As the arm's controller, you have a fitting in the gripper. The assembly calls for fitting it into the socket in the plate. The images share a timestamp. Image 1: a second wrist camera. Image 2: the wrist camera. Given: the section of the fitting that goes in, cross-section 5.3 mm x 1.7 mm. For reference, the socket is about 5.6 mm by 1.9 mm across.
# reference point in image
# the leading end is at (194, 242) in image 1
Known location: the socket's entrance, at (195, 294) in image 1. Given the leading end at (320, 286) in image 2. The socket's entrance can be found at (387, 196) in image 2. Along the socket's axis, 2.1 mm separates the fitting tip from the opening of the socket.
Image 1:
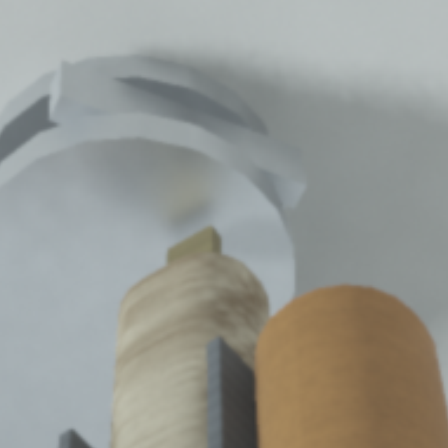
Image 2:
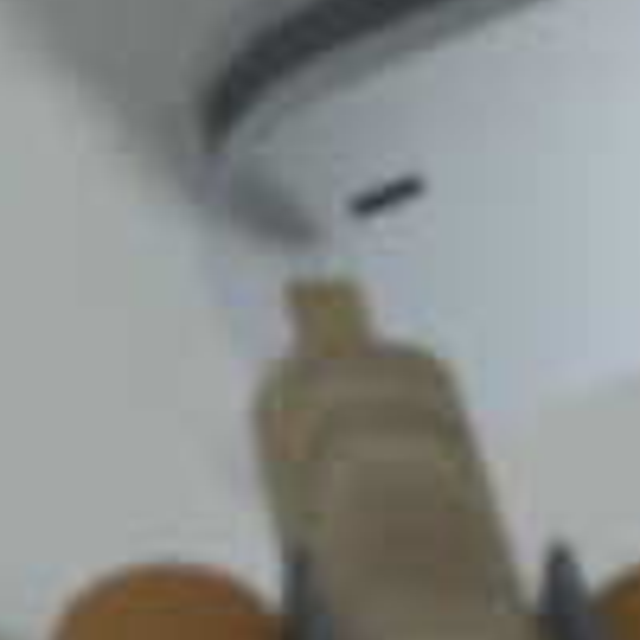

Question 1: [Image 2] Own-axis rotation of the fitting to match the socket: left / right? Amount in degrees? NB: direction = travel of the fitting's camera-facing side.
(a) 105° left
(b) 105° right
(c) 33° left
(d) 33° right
c

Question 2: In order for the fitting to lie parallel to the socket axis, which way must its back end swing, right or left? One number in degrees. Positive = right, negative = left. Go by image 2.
0

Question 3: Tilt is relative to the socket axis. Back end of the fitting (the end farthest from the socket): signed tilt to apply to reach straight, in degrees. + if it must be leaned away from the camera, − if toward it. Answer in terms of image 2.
-2°

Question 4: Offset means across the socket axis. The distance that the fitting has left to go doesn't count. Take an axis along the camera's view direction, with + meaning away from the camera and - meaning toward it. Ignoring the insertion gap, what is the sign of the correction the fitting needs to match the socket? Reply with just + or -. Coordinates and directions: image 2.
-

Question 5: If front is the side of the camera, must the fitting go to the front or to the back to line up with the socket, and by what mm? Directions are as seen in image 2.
To the front, 4.6 mm.

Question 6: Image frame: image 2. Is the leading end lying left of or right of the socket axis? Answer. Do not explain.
Left

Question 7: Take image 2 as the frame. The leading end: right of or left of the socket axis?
Left
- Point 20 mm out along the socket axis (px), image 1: (203, 420)
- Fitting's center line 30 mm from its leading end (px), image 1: (194, 435)
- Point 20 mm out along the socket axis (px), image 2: (448, 385)
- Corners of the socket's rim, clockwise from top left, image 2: (346, 202), (418, 171), (428, 191), (357, 221)
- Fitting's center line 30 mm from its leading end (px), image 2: (411, 617)
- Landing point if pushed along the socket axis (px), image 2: (315, 268)
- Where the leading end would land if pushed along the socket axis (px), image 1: (193, 230)

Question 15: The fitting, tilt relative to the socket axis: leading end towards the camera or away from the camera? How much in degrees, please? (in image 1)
Away, 1°
